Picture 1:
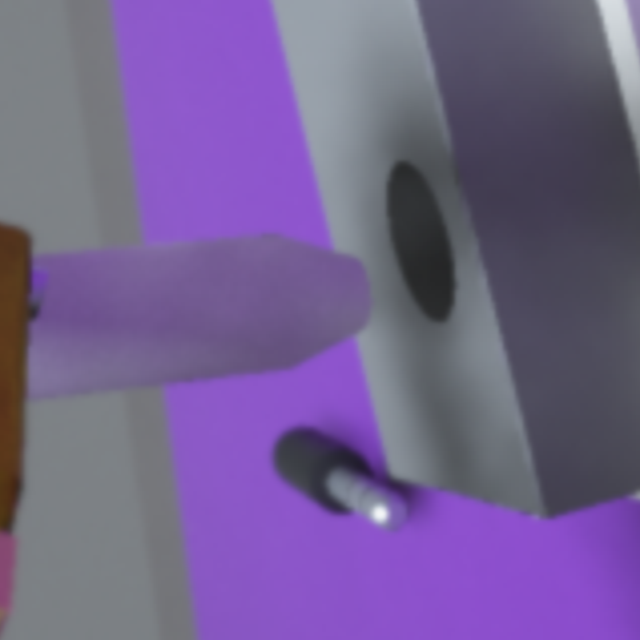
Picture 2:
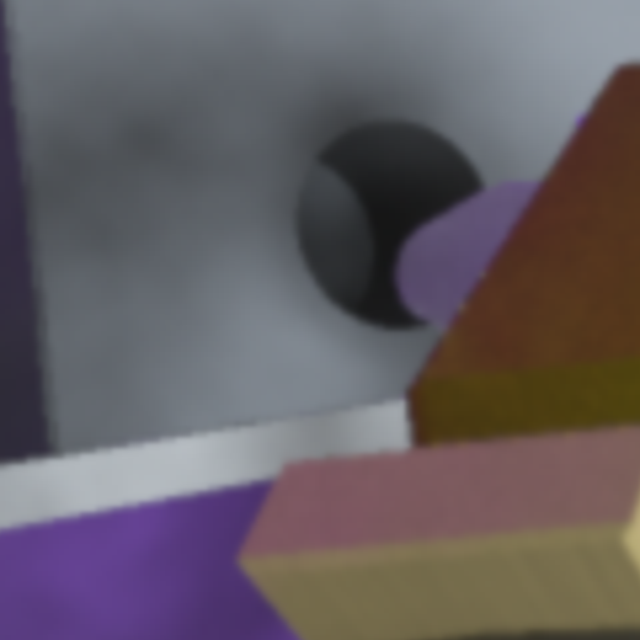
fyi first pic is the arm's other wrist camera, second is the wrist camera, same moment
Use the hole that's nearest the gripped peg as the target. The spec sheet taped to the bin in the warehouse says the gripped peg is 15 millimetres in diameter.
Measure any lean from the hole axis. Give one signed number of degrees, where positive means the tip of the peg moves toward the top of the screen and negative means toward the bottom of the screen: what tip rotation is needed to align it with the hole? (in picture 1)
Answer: 8
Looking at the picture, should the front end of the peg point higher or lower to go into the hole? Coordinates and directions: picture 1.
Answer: higher
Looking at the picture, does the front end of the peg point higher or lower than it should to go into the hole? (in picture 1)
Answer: lower
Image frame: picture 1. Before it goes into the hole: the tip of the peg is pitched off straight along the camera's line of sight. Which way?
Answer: Away from the lens
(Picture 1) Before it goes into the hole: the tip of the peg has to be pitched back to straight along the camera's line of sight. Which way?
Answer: Toward the lens
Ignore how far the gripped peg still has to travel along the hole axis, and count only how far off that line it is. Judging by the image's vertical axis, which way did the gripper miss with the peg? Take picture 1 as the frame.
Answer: Down
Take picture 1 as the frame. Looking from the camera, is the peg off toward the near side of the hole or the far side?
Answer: Near side
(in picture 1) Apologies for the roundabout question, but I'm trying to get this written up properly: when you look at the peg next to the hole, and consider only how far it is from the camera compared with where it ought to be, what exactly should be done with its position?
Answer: Move it farther from the camera
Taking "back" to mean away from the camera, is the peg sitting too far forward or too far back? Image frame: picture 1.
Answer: too far forward
